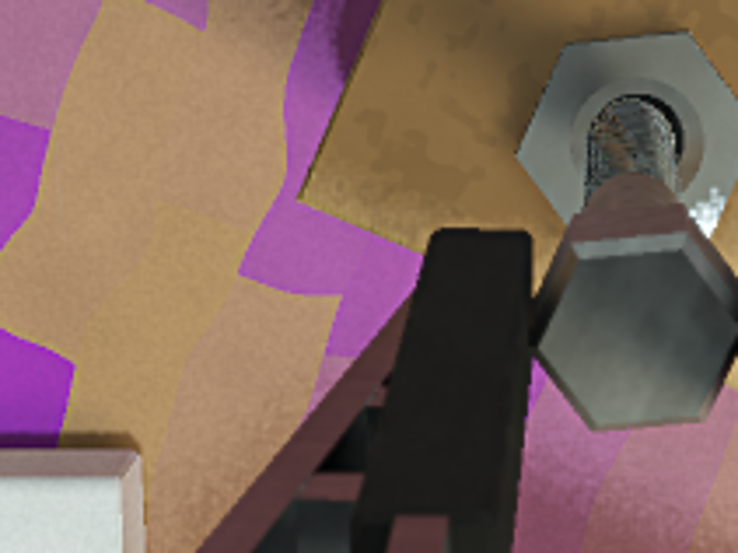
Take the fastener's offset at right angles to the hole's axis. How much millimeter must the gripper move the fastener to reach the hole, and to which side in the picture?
0.8 mm to the right
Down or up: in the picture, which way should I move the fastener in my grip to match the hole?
down
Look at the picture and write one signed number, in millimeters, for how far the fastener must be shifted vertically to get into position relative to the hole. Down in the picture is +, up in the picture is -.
+1.2 mm
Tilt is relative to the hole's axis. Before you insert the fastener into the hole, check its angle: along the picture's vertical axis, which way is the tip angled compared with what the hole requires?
Up
